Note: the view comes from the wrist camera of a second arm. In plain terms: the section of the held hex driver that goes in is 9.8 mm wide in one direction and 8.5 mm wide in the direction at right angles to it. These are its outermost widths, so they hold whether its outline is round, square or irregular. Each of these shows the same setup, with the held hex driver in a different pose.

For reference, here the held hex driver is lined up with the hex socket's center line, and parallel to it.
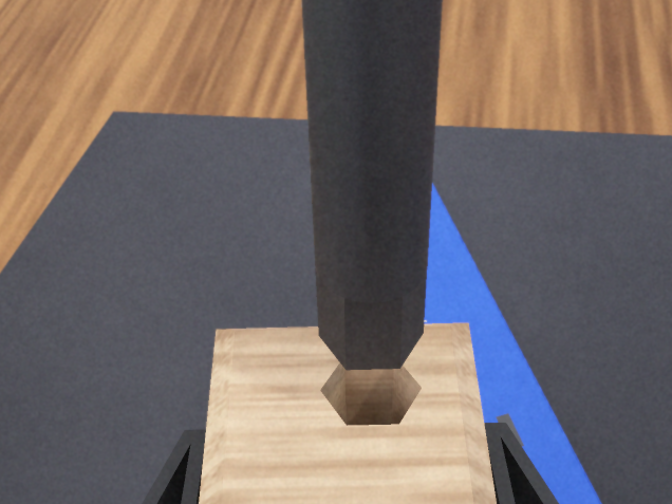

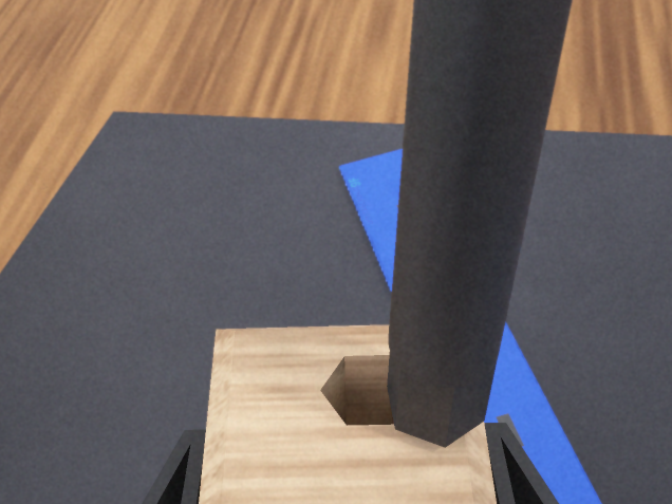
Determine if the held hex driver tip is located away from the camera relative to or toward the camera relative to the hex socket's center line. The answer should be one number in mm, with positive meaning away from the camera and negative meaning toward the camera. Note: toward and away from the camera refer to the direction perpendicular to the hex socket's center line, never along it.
-3

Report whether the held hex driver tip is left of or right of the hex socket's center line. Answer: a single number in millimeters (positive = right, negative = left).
6
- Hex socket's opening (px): [370, 389]
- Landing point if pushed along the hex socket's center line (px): [433, 415]

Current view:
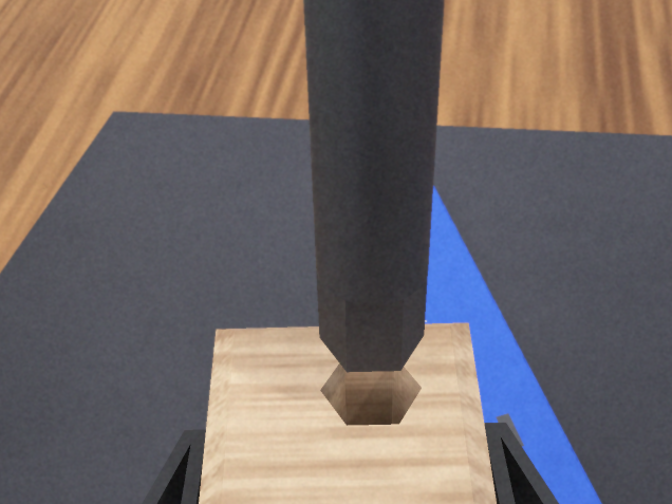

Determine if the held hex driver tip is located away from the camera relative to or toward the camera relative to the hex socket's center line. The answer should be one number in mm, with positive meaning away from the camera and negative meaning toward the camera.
0

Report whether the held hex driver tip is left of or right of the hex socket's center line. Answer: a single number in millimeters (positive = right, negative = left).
0

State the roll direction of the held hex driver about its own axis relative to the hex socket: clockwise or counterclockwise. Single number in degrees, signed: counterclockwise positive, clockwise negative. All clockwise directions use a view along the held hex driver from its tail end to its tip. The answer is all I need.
0.0
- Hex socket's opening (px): [370, 389]
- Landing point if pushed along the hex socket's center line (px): [371, 388]

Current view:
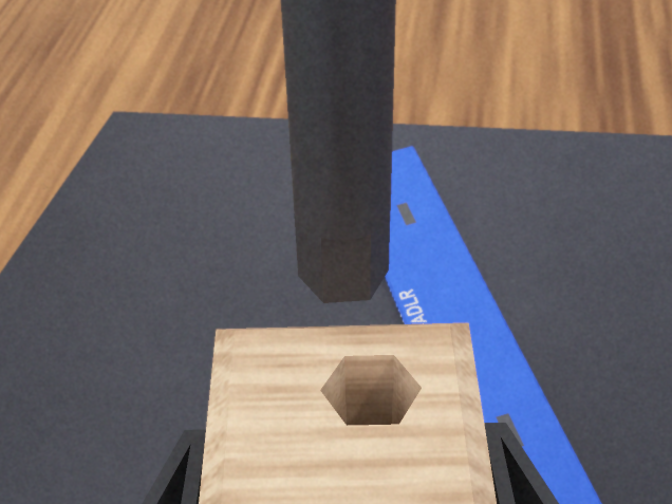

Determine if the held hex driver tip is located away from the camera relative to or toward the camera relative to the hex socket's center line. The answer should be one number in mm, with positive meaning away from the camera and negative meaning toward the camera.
14

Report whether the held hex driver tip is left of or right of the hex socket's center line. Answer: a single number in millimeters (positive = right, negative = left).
-3

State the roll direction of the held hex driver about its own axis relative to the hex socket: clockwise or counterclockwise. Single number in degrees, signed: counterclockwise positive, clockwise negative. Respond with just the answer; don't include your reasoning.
3.5
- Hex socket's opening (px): [370, 389]
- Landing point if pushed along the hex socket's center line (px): [343, 289]
